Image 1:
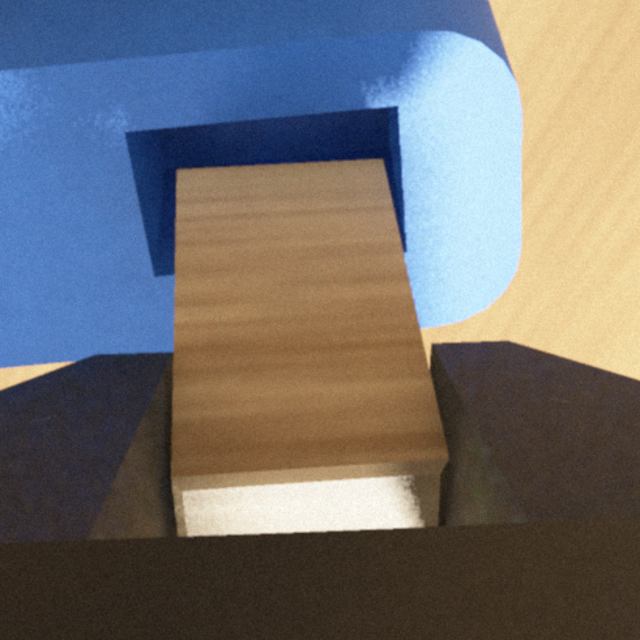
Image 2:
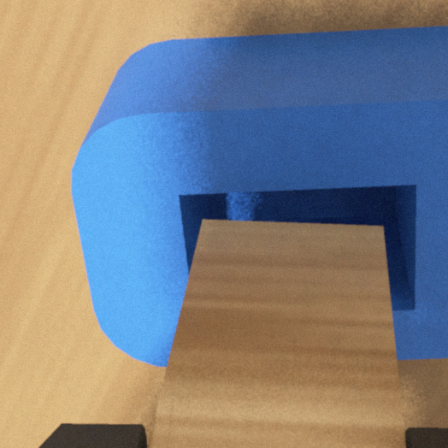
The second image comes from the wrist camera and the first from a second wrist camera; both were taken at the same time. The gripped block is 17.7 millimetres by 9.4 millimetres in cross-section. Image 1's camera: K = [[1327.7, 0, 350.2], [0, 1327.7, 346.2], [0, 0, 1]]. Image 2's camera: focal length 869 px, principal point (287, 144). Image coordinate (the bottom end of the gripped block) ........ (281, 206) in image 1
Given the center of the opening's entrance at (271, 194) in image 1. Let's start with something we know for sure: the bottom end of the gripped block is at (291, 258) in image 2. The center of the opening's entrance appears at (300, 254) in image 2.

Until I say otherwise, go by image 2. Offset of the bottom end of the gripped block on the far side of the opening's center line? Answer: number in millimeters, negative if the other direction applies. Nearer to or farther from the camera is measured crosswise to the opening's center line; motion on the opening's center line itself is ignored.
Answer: -0.4

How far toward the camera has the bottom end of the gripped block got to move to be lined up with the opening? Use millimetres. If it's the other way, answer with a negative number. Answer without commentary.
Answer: -0.4

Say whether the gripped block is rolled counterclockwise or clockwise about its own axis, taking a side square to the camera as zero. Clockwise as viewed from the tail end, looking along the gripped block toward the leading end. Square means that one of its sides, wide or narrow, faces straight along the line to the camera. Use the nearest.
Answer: Counterclockwise

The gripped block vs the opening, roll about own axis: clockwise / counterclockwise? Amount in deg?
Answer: 4° clockwise

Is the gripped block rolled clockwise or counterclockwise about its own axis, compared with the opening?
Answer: Clockwise

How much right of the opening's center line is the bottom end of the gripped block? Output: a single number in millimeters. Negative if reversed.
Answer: -0.9

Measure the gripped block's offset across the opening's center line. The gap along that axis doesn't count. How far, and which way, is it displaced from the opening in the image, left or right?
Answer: 0.9 mm left

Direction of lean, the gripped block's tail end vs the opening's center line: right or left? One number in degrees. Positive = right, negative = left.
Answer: -2

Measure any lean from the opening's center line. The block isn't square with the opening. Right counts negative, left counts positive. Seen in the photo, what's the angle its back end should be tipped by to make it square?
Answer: -2°
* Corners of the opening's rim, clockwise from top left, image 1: (124, 132), (398, 105), (407, 252), (154, 277)
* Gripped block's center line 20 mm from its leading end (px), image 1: (295, 345)
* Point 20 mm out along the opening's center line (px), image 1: (274, 331)
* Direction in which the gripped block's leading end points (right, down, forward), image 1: [-0.09, -0.61, 0.78]
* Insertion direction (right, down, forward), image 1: [-0.06, -0.62, 0.78]
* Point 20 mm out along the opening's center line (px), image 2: (302, 390)
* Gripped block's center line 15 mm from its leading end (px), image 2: (285, 358)
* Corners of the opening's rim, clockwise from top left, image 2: (178, 195), (416, 184), (414, 310), (194, 318)
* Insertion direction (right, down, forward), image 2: [0.01, -0.45, 0.89]
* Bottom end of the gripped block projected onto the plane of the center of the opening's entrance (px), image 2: (292, 251)
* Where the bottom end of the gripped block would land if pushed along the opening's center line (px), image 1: (281, 198)
